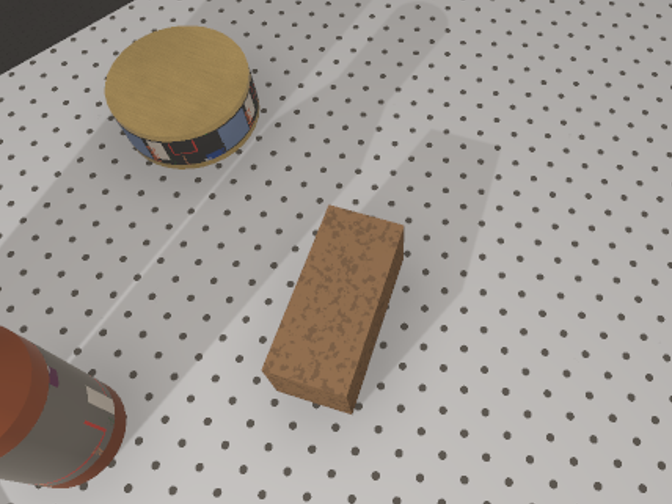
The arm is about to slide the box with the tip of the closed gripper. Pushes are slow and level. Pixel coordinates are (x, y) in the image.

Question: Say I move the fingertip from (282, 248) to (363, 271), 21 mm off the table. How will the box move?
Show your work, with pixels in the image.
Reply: In the image, it goes mostly right.
The center of mass is at (340, 308).
The push's line passes above the center of mass.
Pushing right, above the center of mass, turns it clockwise.
Answer: It slides, and turns clockwise by about 40° (seen from above).
